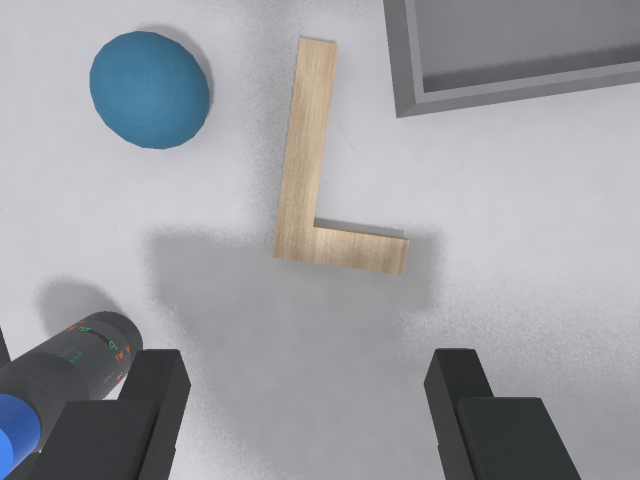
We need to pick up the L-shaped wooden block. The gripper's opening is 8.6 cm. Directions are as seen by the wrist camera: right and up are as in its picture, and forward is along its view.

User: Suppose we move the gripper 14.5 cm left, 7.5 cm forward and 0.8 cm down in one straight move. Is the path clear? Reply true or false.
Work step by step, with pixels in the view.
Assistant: Path of the gripper's tip: (308, 363) to (50, 334)
Height above the table: 8.4 cm to 0.7 cm
After 4.0 cm, a finger hits the bottle at (37, 427).
Answer: false

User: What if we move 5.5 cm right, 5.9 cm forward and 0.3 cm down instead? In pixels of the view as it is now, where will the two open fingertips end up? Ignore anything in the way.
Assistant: (334, 331) and (501, 331)

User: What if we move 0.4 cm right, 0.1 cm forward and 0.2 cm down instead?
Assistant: (200, 368) and (438, 367)

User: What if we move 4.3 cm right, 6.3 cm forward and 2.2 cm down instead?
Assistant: (311, 365) and (475, 365)

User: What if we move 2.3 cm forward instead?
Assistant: (206, 345) and (412, 345)
